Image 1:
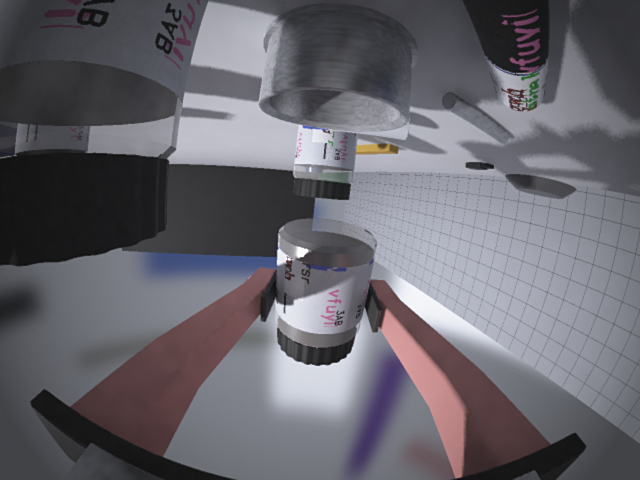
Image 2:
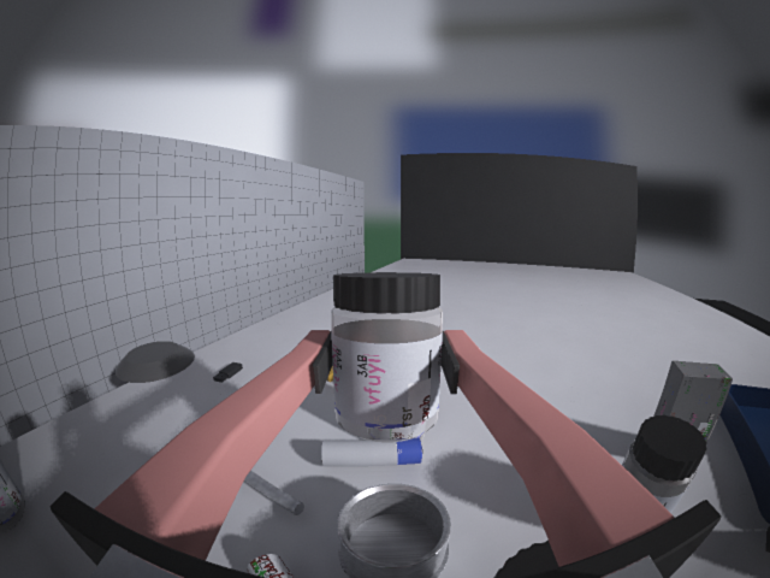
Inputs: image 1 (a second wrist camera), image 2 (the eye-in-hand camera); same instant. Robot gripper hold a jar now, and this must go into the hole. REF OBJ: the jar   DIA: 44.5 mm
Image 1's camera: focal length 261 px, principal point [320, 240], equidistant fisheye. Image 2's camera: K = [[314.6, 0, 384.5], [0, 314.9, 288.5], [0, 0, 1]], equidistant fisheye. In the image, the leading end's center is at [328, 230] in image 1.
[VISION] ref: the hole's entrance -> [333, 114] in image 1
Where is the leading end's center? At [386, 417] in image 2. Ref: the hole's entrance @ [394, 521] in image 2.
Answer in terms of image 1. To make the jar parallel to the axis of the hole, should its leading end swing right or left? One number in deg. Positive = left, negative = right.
0
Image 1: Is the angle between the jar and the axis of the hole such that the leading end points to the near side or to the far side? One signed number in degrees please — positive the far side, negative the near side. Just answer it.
-7
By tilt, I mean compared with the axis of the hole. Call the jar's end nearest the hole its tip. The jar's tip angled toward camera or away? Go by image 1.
toward
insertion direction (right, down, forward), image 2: [0.01, 0.98, 0.21]
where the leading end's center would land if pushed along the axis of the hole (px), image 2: [386, 485]
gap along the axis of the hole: 45.3 mm
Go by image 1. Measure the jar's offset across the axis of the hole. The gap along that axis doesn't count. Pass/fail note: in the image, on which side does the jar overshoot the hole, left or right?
Right
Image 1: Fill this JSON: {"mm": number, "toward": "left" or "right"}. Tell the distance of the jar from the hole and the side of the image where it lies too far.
{"mm": 3.1, "toward": "right"}
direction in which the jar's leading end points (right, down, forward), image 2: [0.00, 1.00, 0.09]
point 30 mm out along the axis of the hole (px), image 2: [395, 480]
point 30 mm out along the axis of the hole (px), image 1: [324, 198]
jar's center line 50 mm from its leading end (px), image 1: [317, 321]
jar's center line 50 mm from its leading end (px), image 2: [386, 305]
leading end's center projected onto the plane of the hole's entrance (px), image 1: [339, 129]
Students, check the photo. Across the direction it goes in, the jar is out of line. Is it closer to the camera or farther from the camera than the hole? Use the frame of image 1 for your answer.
Farther
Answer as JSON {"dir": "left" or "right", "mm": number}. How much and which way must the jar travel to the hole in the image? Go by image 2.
{"dir": "right", "mm": 3.6}
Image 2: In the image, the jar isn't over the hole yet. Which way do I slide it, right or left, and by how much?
Right, 3.6 mm
